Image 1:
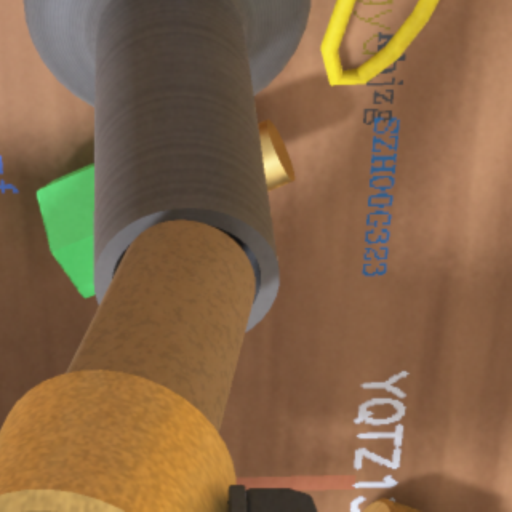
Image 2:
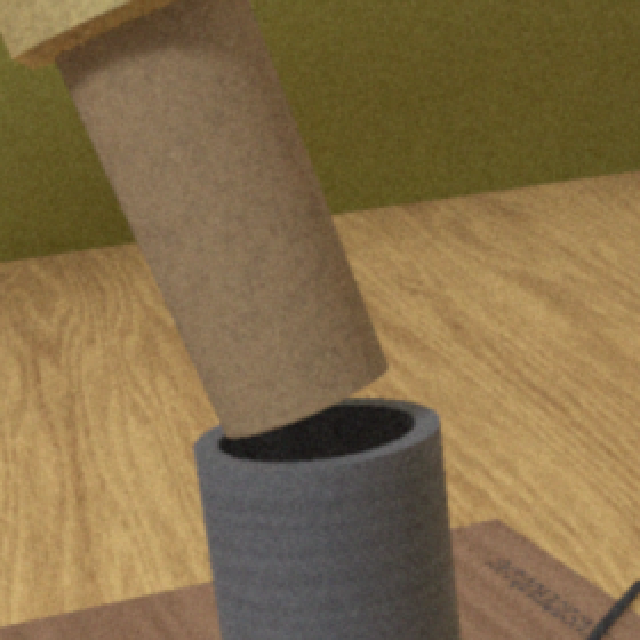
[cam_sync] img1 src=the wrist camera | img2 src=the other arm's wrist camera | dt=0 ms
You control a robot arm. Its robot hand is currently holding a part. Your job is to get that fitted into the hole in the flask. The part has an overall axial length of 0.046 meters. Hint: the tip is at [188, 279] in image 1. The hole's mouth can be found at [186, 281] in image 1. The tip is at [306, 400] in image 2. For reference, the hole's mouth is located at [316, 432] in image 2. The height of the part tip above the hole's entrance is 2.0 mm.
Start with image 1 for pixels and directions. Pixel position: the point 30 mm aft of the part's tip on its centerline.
[115, 472]
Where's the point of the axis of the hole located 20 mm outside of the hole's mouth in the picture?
[196, 429]
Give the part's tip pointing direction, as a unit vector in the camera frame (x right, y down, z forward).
[0.24, -0.43, 0.87]
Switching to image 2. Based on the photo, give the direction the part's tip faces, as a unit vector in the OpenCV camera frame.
[0.38, 0.88, 0.29]
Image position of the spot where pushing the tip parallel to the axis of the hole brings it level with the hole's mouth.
[309, 426]
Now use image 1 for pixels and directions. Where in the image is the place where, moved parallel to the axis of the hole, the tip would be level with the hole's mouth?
[187, 266]
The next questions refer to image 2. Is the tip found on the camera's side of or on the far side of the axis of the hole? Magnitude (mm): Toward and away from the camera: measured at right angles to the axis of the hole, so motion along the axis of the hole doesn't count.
Far side, 1.9 mm
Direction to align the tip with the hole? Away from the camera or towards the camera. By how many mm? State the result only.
Towards, 1.9 mm
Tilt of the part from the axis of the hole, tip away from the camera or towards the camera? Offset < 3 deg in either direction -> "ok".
Towards
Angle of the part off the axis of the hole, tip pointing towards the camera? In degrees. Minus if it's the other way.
5
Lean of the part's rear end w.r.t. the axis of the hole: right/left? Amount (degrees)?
Left, 16 deg
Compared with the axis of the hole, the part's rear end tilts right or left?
Left
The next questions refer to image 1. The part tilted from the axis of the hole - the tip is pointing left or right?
Right
